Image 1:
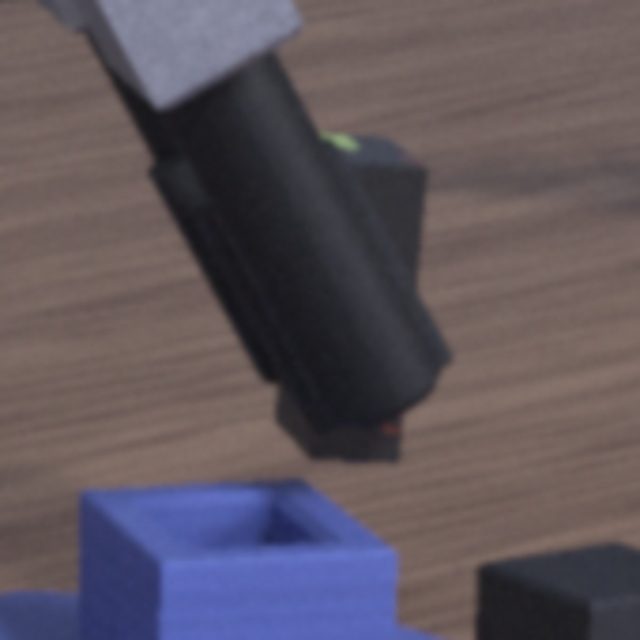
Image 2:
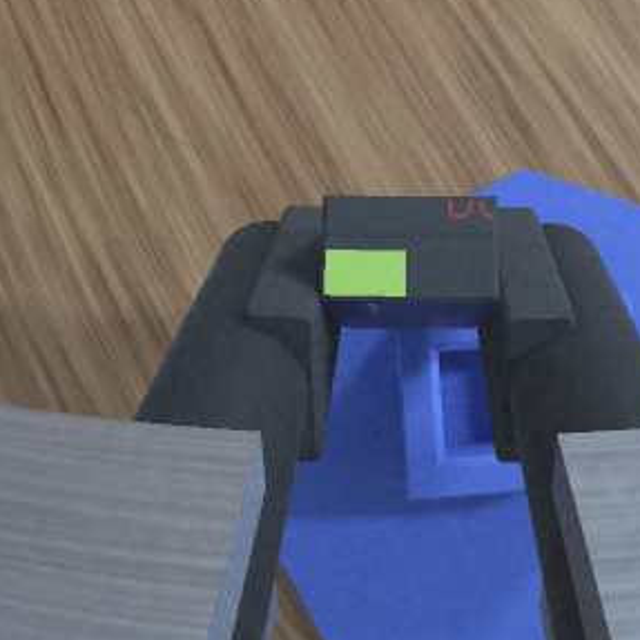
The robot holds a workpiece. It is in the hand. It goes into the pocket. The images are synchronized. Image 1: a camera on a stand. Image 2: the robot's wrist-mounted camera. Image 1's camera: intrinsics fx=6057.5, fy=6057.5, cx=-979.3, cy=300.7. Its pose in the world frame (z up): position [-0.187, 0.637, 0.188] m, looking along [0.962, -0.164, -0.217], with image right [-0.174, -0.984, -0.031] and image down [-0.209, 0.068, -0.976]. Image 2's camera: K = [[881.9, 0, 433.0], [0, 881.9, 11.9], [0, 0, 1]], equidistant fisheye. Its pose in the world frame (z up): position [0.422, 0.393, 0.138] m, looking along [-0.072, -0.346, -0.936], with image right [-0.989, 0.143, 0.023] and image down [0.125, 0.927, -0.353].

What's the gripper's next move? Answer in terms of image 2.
Tilt the workpiece's back end 4° toward the bottom of the picture, pivoting on its tip. Roll it 4° anticlockwise, as seen from its back end. Move the workpiece 14.7 mm to the right and 14.4 mm toward the bottom of the picture. Then push it straight in.
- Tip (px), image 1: (335,445)
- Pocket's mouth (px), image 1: (234,519)
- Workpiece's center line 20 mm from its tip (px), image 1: (353,266)
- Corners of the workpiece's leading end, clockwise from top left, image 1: (278,426), (359,429), (394,464), (311,460)
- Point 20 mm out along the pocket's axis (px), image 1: (237,336)
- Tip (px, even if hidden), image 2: (409,291)
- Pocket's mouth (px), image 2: (521,399)
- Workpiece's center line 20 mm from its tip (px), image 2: (409,268)
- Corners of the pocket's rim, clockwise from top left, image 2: (438,351), (595,337), (604,443), (445,459)
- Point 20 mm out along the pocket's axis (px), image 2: (544,412)
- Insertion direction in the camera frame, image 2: [-0.02, 0.35, 0.94]
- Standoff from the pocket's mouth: 4.0 mm
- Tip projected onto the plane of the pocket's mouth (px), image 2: (409,292)
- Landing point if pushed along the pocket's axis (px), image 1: (335,480)

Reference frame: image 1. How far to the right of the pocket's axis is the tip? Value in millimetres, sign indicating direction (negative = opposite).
10.6
